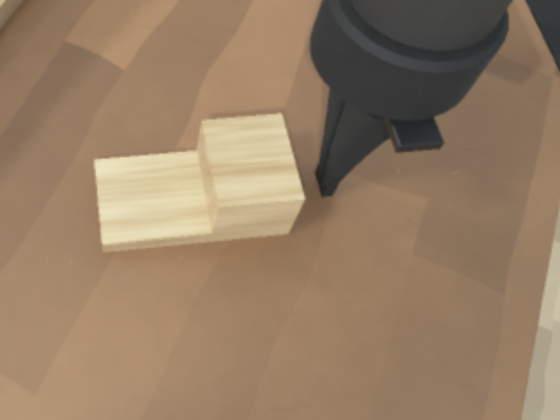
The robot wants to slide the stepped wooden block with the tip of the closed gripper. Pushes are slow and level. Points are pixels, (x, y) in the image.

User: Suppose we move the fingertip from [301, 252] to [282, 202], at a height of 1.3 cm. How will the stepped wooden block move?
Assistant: It slides, and turns counterclockwise by about 15° (seen from above).
